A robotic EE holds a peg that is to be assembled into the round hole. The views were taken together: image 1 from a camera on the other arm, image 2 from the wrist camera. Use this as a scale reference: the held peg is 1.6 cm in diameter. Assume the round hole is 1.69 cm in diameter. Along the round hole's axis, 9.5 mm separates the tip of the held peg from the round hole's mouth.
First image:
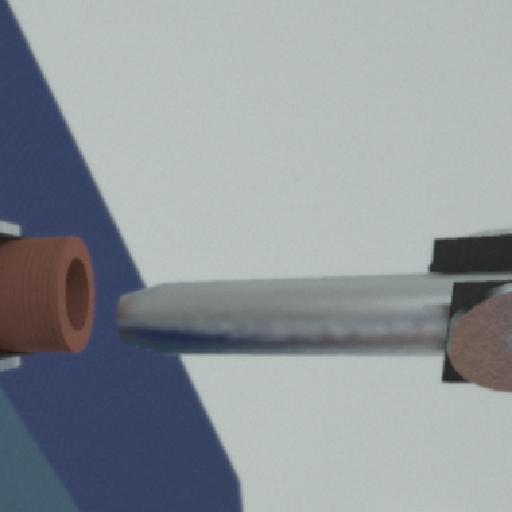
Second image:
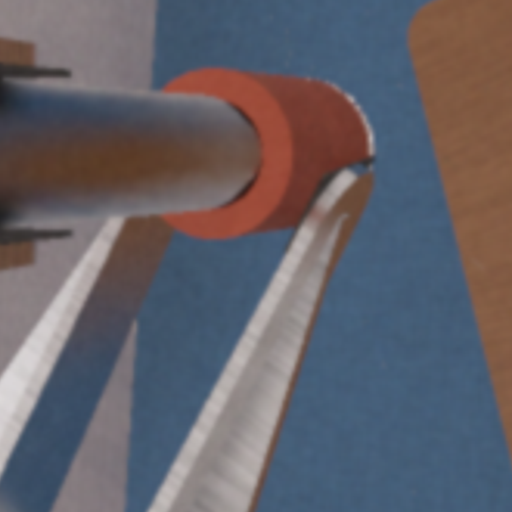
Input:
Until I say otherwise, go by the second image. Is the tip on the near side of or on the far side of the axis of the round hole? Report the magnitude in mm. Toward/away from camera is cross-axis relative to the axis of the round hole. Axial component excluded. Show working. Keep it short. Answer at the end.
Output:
The second image: tip at [227, 152], round hole at [211, 153]
The first image: tip at [122, 319], round hole at [77, 294]
Let g be the gap along the axis, d the offset away from the second image's camera, and s the offset downward in the second image
s ≈ -0.2 mm
In the second image it looks -2.4 mm out along the axis: 0.41 g + 0.91 d = -2.4
In the first image it looks 10.2 mm out along the axis: 0.95 g - 0.16 d - 0.27 s = 10.2
Solving: g = 9.5 mm, d = -6.9 mm
So: 6.9 mm to the near side
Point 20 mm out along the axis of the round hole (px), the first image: [166, 293]
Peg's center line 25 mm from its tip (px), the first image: [238, 317]
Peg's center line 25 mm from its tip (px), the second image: [149, 152]
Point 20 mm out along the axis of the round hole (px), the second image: [153, 155]
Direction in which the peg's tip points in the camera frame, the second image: [0.50, 0.00, 0.87]
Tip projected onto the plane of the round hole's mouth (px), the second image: [253, 151]
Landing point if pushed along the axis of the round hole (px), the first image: [83, 319]
